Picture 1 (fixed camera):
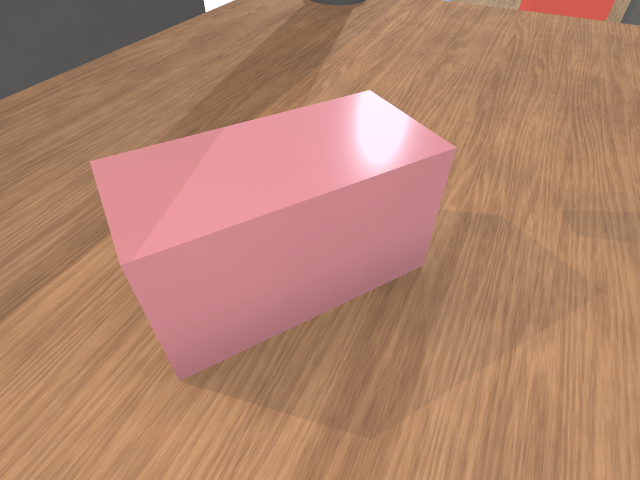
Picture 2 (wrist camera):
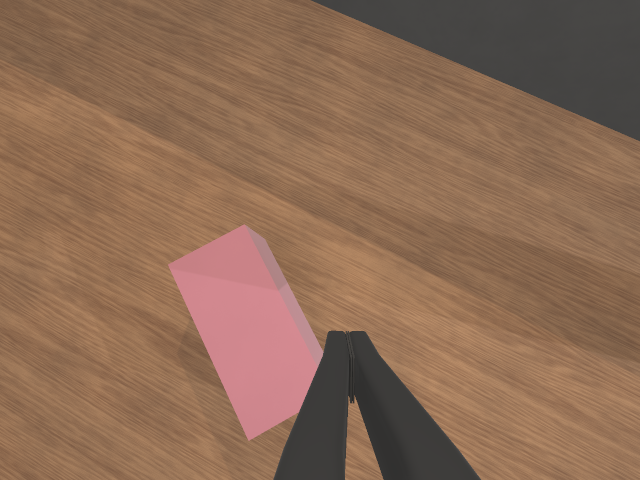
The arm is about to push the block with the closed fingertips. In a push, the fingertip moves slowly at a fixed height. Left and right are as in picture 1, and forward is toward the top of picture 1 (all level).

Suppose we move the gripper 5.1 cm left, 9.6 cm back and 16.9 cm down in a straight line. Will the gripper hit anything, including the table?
Yes
